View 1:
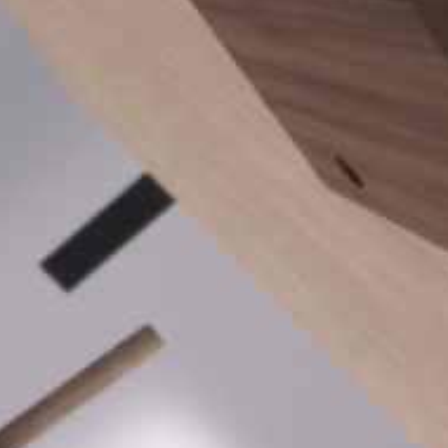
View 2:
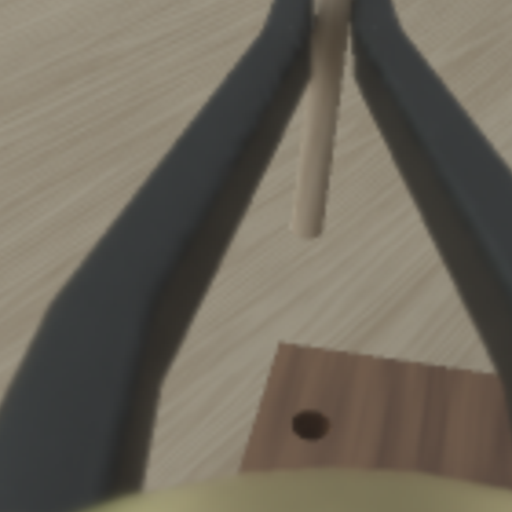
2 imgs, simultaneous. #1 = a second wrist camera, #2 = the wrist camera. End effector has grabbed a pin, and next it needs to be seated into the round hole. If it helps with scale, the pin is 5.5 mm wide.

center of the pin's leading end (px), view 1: (157, 334)
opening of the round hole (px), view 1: (348, 172)
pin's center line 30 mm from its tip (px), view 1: (24, 429)
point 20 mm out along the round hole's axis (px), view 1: (255, 248)
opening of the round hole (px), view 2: (311, 424)
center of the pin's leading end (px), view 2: (306, 230)
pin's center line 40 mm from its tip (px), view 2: (331, 27)
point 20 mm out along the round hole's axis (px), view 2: (313, 341)
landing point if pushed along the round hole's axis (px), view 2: (303, 415)
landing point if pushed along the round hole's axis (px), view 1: (348, 177)
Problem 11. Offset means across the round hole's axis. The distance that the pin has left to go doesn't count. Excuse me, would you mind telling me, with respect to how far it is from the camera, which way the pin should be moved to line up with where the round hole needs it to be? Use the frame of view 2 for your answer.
Nearer the camera
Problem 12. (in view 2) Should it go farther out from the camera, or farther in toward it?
Farther in toward the camera, 2.2 mm.
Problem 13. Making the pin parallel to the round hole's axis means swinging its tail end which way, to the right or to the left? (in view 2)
left
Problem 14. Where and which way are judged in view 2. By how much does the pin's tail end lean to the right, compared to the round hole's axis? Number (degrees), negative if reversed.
5
